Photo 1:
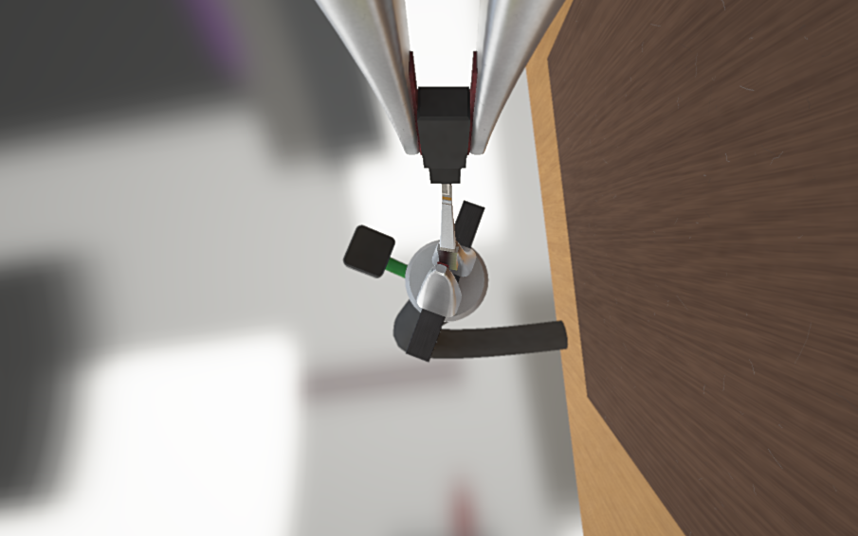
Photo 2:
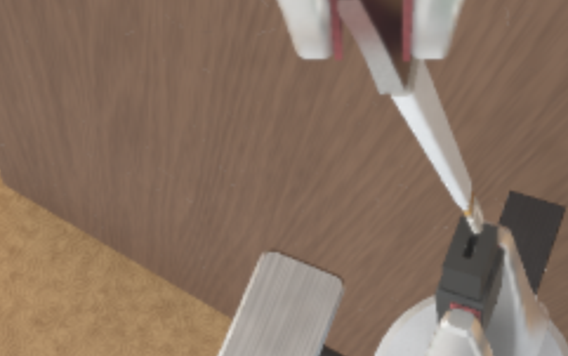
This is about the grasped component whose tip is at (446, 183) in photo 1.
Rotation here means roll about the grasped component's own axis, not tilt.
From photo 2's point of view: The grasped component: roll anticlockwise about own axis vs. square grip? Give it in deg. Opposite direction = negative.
-10
